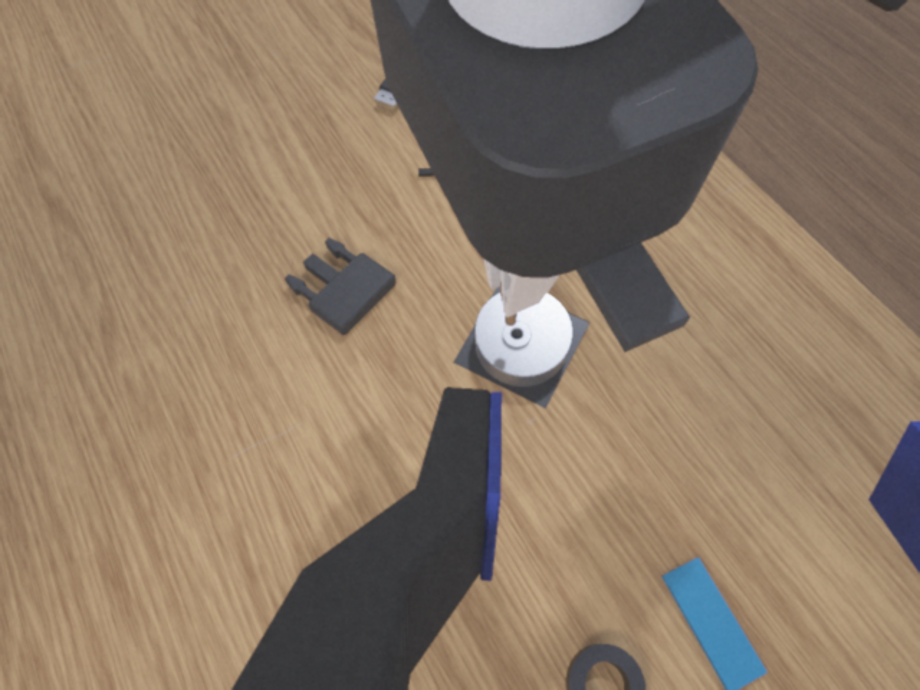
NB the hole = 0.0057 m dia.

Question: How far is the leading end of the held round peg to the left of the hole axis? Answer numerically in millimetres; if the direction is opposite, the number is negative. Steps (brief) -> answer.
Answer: Leading end at [510, 321], hole at [517, 333]
Gap along the axis ≈ 17.2 mm
Pushed straight in, it lands at [509, 336]
Its miss has a component of 7.5 px to the left
Scale that way ≈ 2.14 px/mm
Offset = 7.5 / 2.14 = 3.5 mm
=> +3.5
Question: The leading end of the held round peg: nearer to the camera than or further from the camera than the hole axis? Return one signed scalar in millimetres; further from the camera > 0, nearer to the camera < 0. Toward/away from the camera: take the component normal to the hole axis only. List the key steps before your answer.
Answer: Leading end at [510, 321], hole at [517, 333]
Gap along the axis ≈ 17.2 mm
Pushed straight in, it lands at [509, 336]
Its miss has a component of 3.7 px nearer to the camera
Scale that way ≈ 1.96 px/mm
Offset = 3.7 / 1.96 = 1.9 mm
=> -1.9
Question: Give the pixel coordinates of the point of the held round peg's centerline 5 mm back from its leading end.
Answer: [511, 316]
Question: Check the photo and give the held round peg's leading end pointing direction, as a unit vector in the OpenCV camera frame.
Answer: [0.04, 0.38, 0.93]
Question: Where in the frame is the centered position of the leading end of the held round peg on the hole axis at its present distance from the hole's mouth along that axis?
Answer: [518, 318]
